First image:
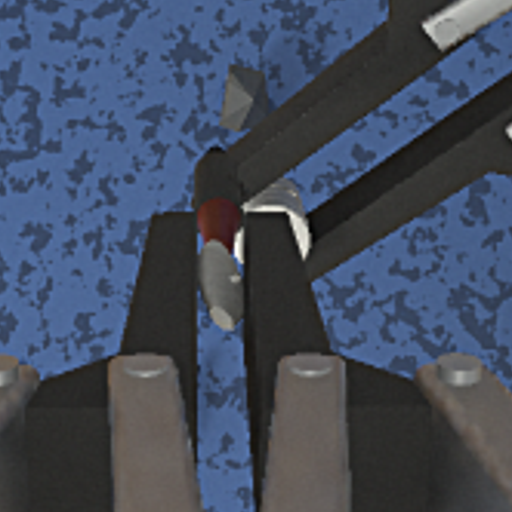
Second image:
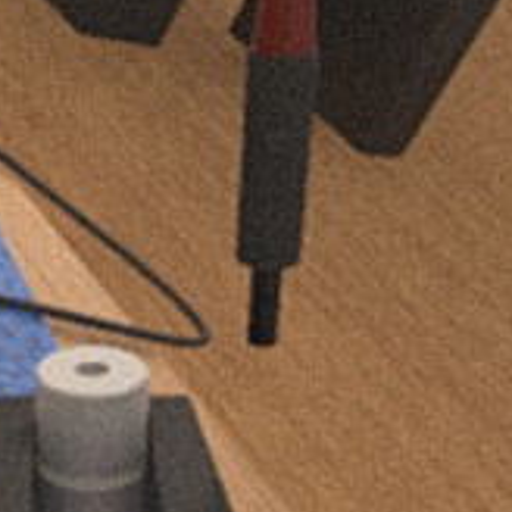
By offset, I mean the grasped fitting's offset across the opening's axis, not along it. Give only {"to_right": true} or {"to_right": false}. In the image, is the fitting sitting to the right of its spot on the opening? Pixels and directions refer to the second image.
{"to_right": true}
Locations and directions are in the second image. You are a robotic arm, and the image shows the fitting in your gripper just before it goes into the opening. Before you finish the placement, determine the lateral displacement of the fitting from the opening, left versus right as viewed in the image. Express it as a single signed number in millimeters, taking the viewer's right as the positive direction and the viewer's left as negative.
+21.8 mm
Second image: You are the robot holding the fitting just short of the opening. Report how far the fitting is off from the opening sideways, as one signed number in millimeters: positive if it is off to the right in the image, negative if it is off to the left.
+21.8 mm
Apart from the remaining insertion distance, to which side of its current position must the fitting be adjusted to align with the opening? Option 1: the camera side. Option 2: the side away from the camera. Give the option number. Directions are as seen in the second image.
2
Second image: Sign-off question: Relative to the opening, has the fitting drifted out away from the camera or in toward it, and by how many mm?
In toward the camera, 2.3 mm
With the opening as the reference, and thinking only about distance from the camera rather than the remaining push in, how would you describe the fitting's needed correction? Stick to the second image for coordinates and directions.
Further from the camera
